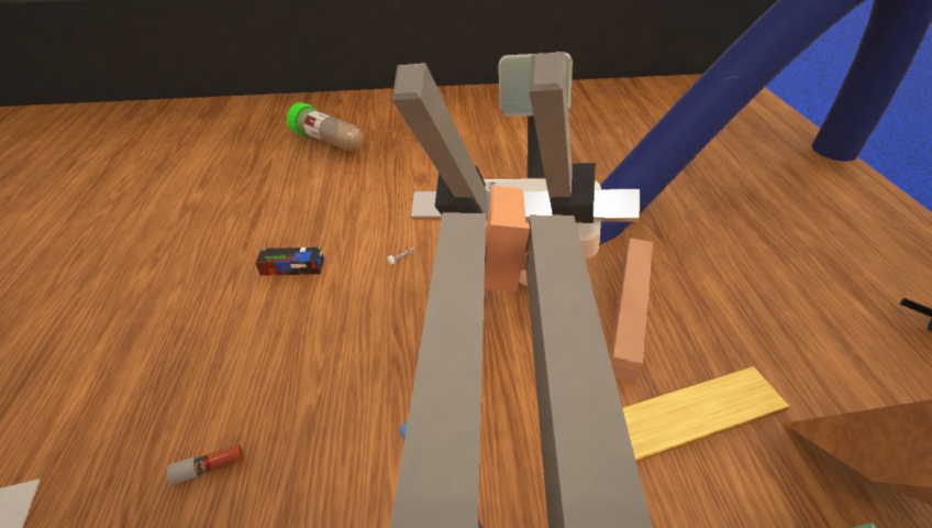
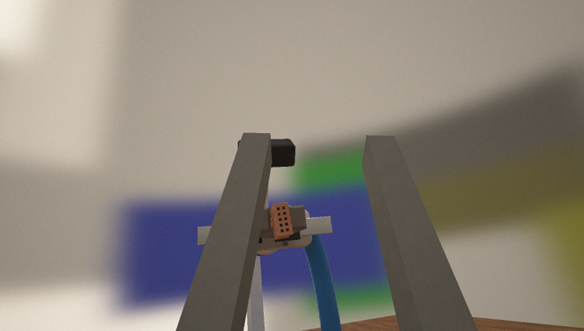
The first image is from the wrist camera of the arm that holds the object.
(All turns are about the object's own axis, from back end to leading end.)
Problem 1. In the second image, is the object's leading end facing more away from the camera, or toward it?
toward

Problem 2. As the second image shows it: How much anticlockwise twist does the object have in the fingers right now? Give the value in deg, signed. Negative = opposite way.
5

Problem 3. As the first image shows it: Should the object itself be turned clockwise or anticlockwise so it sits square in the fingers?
anticlockwise

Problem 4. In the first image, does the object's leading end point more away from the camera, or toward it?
away

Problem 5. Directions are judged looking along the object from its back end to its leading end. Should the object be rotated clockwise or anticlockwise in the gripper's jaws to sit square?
anticlockwise

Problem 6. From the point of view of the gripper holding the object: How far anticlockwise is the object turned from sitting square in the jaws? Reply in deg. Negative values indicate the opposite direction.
-5
